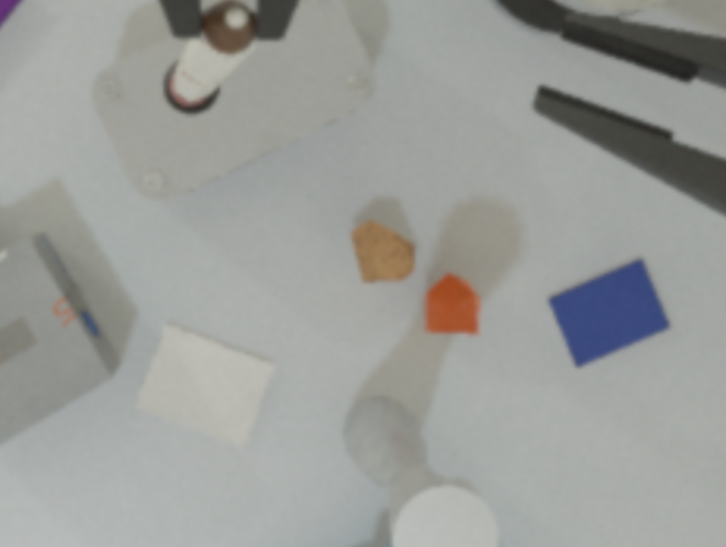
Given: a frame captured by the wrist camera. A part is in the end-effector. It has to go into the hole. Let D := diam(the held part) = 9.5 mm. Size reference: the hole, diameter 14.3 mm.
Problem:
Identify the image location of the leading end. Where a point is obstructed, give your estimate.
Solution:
[189, 86]
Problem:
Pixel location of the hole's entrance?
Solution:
[191, 85]
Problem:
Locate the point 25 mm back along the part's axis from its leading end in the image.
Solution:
[195, 77]
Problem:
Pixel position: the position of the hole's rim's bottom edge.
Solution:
[191, 114]
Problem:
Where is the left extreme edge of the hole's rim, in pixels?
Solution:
[162, 85]
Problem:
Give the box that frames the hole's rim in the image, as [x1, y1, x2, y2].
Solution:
[162, 57, 220, 114]
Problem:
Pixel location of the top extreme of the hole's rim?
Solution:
[191, 57]
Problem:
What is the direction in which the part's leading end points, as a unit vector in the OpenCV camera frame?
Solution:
[-0.13, 0.00, 0.99]
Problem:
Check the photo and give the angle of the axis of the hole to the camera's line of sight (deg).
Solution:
5
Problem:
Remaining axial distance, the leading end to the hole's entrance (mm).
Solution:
Hard to tell from nearly end-on: roughly 0 to 32 mm. A look from the side would settle it.
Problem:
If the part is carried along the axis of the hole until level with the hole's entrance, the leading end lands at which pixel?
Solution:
[191, 90]
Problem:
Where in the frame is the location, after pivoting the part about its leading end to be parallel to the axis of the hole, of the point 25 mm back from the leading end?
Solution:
[186, 77]
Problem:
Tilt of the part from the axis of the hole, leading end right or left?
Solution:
Left
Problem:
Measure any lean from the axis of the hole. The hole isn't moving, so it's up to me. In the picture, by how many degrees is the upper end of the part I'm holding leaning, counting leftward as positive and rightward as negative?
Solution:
-5°
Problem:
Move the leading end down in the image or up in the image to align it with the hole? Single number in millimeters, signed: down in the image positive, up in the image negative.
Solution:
-1.1
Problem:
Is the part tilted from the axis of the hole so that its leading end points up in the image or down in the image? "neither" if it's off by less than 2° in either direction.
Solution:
neither
